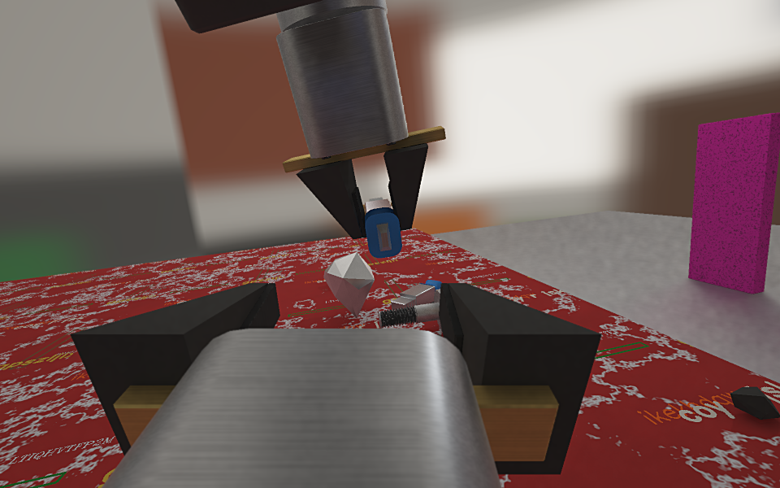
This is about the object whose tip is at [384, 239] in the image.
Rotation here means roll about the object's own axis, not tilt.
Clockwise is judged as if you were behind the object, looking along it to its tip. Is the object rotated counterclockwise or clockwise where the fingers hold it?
Counterclockwise
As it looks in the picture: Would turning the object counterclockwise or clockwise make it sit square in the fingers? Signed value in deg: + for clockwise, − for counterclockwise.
-4
